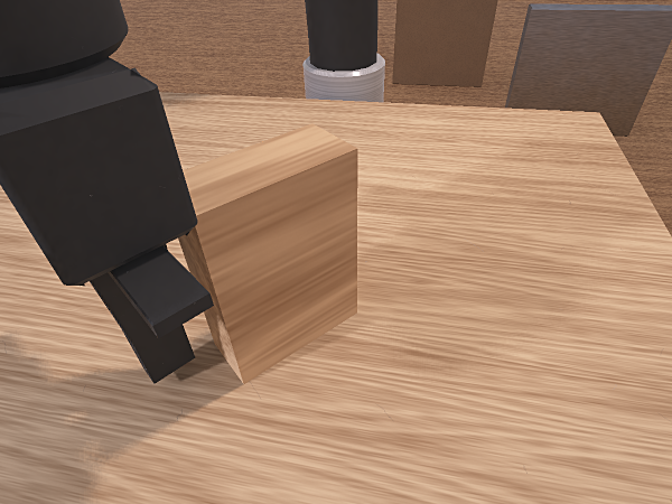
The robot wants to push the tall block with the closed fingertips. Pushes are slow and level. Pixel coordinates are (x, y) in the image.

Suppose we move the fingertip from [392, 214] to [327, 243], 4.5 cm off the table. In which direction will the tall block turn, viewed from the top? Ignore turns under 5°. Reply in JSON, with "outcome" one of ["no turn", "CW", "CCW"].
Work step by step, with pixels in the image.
In the image, it goes mostly left.
The center of mass is at [276, 259]. Projected to the push's height, it's at [277, 264].
The push's line passes through the center of mass.
Pushing left, through the center of mass, slides it with almost no turn.
Answer: {"outcome": "no turn"}
